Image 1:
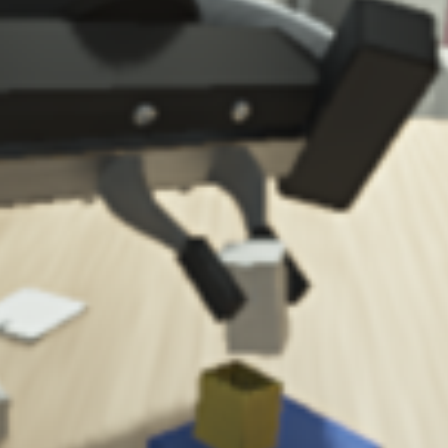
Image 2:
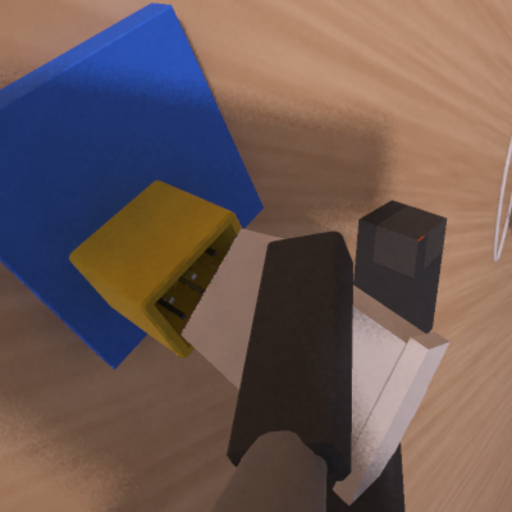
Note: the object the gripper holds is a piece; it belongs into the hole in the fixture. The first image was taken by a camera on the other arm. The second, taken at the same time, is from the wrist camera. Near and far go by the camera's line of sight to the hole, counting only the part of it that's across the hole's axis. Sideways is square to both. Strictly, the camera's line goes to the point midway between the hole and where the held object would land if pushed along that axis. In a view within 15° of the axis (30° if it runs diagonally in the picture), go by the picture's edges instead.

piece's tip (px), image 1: (259, 345)
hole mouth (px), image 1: (241, 376)
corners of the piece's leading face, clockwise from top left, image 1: (237, 334), (291, 336), (282, 357), (226, 355)
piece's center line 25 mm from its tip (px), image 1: (250, 255)
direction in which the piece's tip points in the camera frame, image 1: [0.09, 0.94, 0.34]
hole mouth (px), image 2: (210, 285)
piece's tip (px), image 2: (236, 281)
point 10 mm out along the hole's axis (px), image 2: (260, 313)
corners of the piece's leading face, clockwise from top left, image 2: (240, 227), (283, 238), (232, 329), (179, 333)
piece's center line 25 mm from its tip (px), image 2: (398, 408)
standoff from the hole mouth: 7.4 mm
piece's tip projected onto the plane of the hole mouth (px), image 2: (199, 261)
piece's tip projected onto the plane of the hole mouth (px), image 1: (256, 372)
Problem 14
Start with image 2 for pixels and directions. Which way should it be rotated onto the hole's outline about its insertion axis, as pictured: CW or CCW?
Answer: CW
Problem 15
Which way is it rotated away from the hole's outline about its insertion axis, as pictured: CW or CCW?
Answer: CCW
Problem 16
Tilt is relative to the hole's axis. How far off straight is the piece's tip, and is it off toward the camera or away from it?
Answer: 8.0°, toward the camera
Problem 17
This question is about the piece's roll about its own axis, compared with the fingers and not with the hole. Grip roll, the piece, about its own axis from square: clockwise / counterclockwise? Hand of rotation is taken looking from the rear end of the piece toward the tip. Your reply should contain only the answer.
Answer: counterclockwise
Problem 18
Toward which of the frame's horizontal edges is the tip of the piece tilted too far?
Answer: Toward the top edge
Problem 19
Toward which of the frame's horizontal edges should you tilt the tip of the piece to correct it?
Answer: Toward the bottom edge
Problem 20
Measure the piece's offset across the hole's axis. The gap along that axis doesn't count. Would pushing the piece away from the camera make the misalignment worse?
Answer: No
